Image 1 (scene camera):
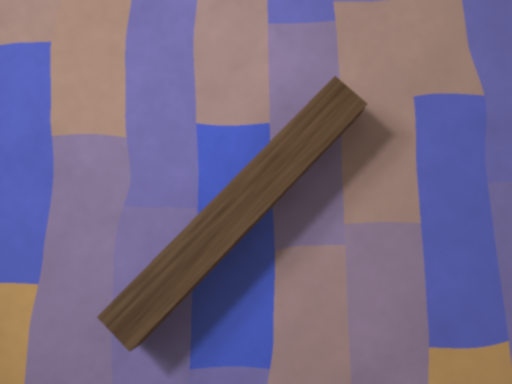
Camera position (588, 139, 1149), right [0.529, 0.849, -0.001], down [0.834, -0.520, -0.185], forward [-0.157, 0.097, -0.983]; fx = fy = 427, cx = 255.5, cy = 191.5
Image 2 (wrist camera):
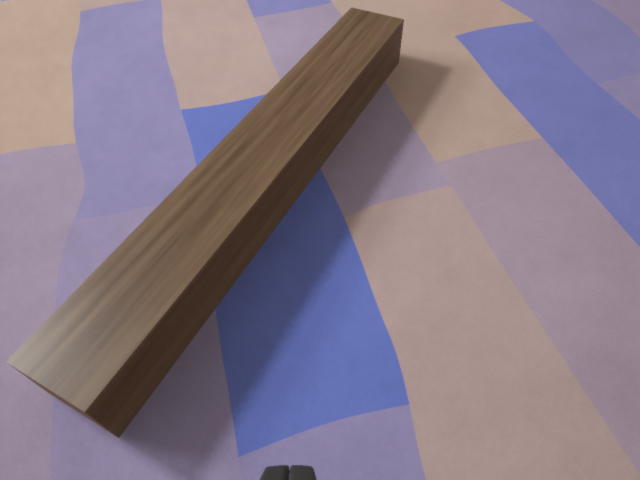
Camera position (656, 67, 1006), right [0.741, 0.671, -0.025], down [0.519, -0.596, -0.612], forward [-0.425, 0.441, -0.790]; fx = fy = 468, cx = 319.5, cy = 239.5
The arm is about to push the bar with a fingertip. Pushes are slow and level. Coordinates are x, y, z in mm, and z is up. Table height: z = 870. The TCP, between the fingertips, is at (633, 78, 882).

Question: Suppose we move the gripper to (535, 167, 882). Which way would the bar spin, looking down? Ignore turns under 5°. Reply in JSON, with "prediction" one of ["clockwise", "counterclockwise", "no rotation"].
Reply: {"prediction": "no rotation"}

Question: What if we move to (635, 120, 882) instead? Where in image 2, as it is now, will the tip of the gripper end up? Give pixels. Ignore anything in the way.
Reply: (400, 359)

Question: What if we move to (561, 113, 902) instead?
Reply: (196, 195)

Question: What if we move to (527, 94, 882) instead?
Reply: (105, 218)
